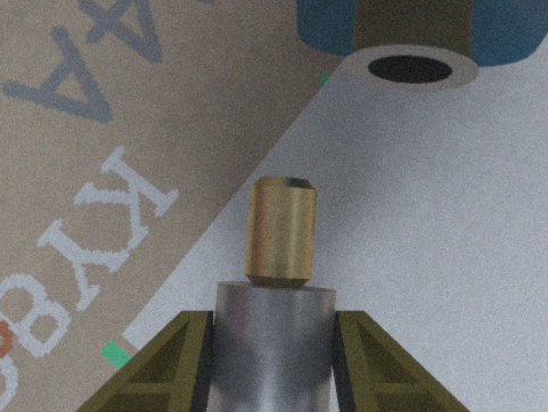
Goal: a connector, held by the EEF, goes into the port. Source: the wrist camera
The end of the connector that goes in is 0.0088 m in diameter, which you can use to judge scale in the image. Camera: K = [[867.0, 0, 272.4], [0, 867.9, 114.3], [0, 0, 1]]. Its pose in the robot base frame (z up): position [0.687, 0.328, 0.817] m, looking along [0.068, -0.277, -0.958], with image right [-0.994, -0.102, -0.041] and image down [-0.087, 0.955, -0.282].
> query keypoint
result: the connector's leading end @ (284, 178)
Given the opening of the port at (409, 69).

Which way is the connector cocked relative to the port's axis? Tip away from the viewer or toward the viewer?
Toward

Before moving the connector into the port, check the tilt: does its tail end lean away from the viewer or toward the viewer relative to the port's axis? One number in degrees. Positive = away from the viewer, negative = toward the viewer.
8

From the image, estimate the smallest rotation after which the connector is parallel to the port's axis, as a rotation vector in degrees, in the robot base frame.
[8, 0, -1]

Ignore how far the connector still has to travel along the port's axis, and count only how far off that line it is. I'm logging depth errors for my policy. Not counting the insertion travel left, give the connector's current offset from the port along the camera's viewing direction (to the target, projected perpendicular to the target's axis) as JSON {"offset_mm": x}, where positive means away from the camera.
{"offset_mm": 19.2}

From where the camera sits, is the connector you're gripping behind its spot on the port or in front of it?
Behind

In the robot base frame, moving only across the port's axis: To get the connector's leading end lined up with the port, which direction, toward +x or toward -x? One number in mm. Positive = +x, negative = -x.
-13.8

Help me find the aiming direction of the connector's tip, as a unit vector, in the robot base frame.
[0.02, -0.99, 0.14]

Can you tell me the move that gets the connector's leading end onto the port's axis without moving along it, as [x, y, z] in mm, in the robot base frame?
[-13.8, 0.0, 19.3]

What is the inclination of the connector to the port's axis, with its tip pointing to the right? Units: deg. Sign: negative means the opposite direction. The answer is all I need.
-1

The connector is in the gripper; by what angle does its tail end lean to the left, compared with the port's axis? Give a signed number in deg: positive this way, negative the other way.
-1

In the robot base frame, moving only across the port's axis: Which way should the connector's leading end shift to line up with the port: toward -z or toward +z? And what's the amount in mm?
19.3 mm +z

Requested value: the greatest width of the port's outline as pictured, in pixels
85

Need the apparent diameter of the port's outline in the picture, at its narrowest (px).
29

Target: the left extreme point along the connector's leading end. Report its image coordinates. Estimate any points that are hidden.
(261, 177)

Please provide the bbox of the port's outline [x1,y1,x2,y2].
[367, 54, 452, 83]

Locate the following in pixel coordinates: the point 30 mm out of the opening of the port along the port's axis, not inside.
(392, 343)

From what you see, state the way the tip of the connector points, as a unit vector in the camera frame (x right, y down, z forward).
[0.07, -0.99, 0.14]

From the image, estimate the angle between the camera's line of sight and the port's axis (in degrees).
70

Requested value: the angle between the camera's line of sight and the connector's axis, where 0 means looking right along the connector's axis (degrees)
86

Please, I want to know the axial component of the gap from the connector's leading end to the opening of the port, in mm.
9.7

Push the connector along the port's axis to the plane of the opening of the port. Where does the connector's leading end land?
(291, 108)

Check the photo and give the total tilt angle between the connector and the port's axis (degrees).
8
